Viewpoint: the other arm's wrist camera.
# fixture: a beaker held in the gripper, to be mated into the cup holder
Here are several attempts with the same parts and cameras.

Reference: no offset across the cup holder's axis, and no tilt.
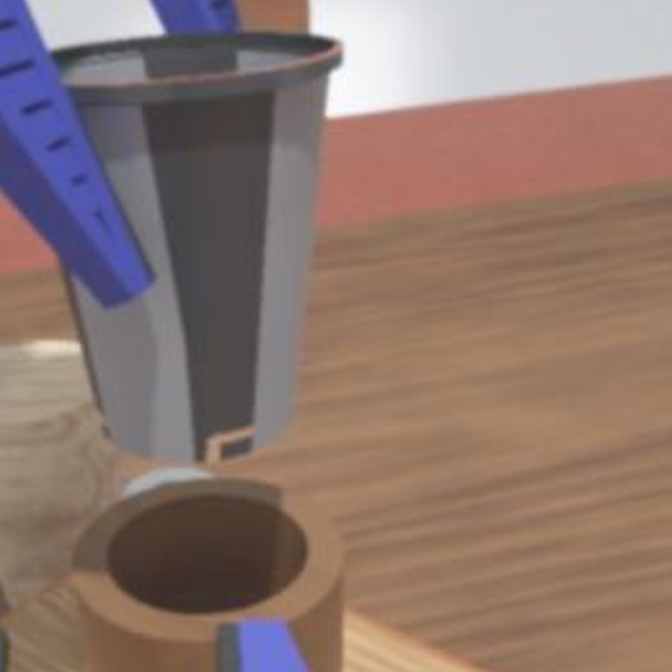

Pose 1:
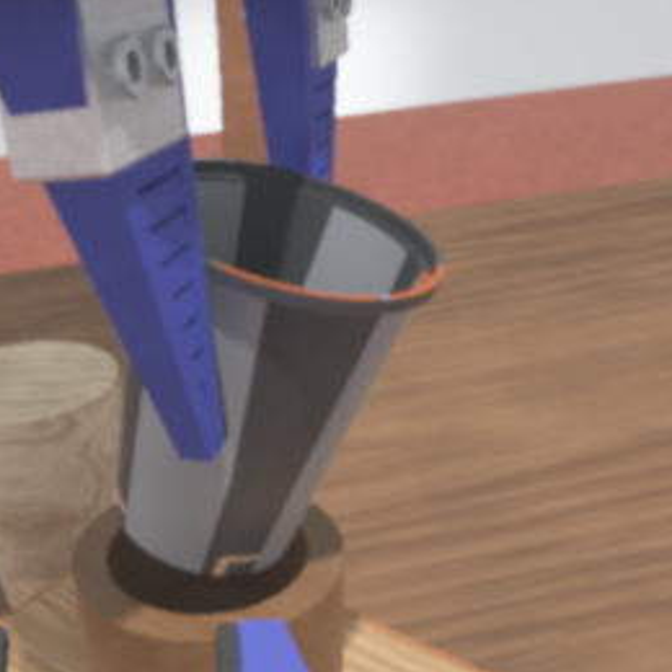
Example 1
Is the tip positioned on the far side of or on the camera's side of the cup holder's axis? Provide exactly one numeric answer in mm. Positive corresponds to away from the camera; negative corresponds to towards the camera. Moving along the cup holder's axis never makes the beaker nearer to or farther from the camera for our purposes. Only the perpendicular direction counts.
2
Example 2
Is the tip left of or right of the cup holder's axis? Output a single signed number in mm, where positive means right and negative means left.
0
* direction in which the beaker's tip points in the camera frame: [-0.21, 0.80, 0.55]

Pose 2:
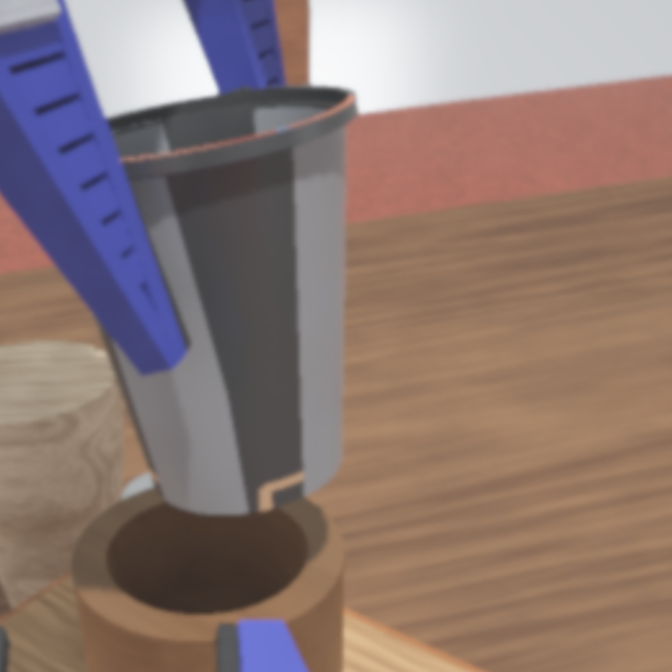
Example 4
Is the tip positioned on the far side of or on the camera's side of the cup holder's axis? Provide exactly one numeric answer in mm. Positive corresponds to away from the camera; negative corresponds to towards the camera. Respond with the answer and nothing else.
-2
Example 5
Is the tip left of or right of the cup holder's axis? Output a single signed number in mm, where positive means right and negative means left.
7
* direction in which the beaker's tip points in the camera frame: [0.17, 0.88, 0.44]

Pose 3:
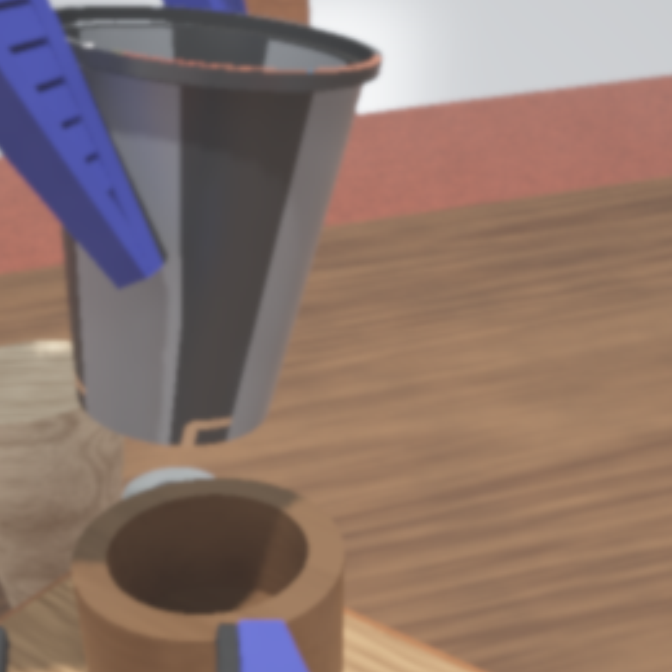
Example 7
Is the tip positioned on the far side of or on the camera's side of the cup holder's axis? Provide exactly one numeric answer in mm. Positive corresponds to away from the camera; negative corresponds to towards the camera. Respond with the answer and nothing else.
2
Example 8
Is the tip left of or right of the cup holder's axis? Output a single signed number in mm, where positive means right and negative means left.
-3
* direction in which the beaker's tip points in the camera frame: [-0.10, 0.85, 0.52]

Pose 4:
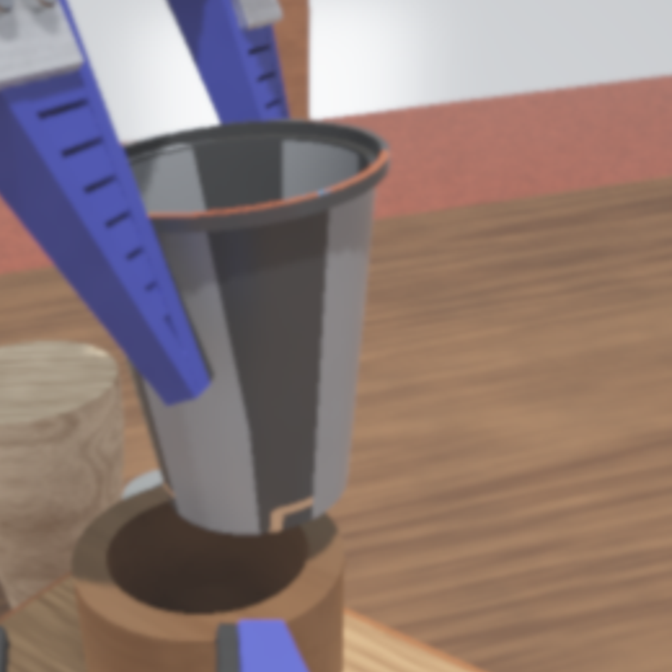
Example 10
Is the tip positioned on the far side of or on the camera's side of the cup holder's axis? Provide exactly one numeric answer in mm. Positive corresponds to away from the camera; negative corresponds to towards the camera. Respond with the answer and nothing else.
3
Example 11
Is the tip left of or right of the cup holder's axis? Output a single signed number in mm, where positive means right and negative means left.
8
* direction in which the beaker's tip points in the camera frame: [0.11, 0.85, 0.51]

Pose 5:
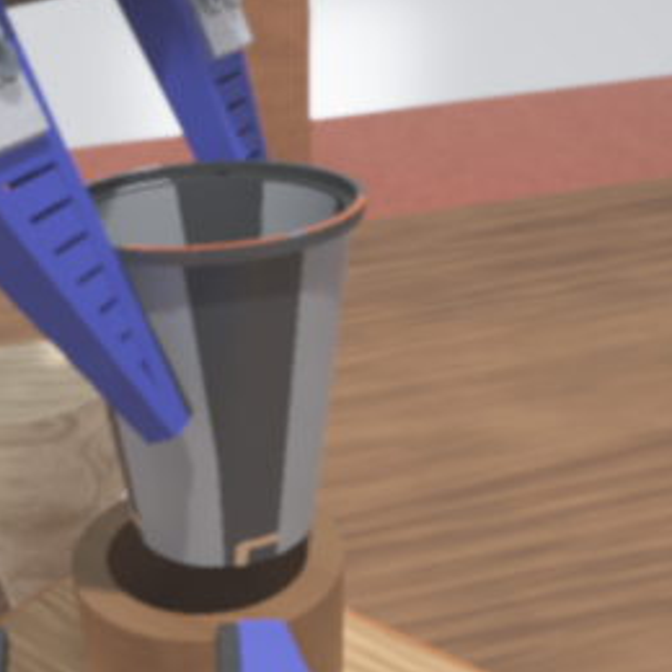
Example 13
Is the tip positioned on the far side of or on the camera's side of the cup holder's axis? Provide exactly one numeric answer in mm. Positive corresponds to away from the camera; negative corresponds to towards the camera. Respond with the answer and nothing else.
1
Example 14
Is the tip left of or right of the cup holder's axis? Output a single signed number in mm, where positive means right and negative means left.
3
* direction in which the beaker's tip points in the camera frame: [0.07, 0.87, 0.48]

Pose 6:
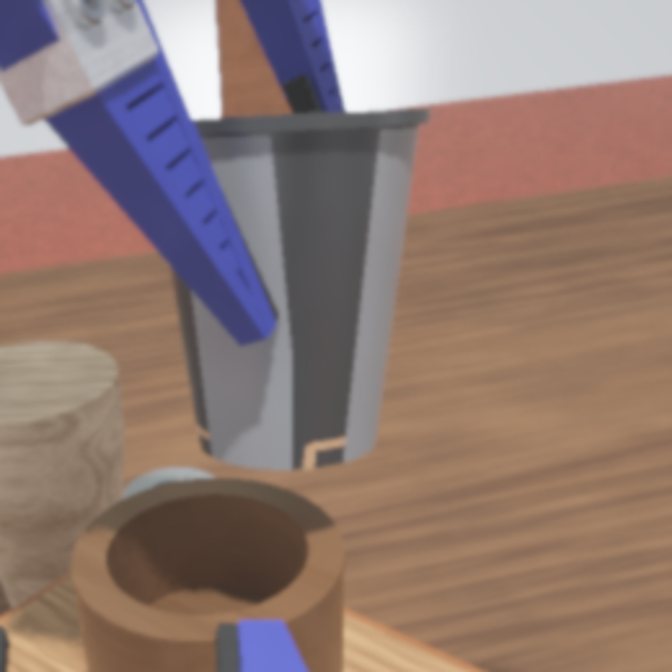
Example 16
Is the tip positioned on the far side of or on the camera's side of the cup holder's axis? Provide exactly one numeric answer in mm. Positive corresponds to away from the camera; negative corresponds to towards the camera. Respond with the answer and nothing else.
11
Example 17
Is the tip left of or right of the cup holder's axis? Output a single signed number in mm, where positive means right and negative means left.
14
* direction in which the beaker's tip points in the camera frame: [0.04, 0.95, 0.31]

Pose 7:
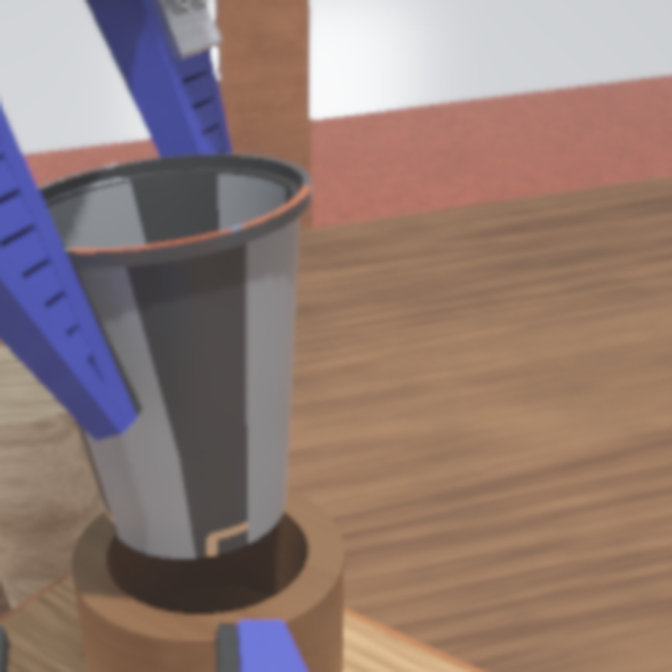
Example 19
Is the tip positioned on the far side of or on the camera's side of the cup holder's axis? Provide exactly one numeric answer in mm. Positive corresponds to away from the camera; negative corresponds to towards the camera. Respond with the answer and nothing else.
4
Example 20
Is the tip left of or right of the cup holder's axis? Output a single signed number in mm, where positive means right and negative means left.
-1
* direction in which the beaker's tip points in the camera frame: [0.12, 0.86, 0.50]
